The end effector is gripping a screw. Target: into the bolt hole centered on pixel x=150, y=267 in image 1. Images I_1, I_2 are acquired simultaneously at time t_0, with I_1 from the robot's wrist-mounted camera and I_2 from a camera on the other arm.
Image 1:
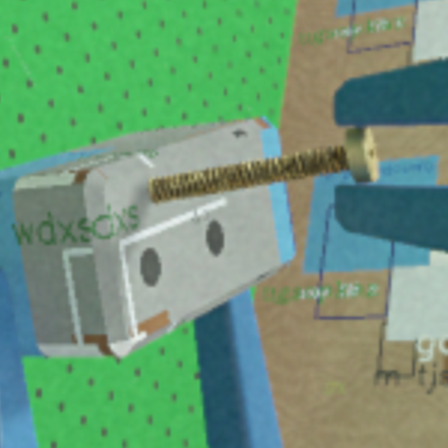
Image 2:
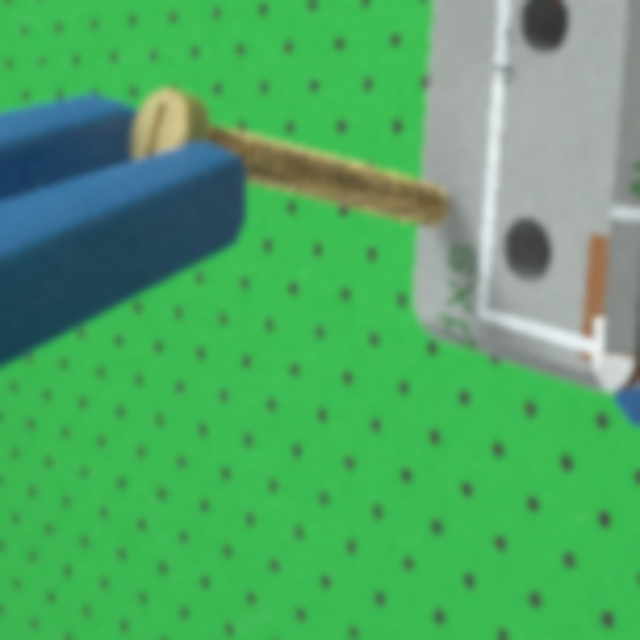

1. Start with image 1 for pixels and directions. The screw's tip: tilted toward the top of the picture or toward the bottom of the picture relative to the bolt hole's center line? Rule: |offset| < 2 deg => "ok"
Down
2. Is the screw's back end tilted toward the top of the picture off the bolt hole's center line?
Yes
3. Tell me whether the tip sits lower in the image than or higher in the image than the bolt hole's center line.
Higher
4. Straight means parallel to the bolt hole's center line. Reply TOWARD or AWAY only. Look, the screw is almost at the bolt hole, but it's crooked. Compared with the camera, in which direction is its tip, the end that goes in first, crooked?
TOWARD
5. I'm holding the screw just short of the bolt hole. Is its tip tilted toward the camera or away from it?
Toward the camera.
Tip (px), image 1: (152, 191)
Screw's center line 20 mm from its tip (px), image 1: (339, 159)
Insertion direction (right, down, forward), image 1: [-0.81, 0.09, 0.58]
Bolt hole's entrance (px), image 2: (527, 250)
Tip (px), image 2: (435, 207)
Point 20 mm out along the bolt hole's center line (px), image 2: (286, 272)
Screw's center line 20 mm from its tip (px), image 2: (199, 145)
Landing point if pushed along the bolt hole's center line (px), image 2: (444, 206)
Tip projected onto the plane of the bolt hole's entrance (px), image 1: (145, 191)
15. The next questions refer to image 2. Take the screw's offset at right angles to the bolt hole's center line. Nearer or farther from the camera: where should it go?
nearer
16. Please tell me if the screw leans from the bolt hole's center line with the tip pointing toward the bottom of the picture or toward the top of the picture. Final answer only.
Down
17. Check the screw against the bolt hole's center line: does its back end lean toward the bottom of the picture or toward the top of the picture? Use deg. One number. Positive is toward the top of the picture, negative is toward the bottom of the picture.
+14
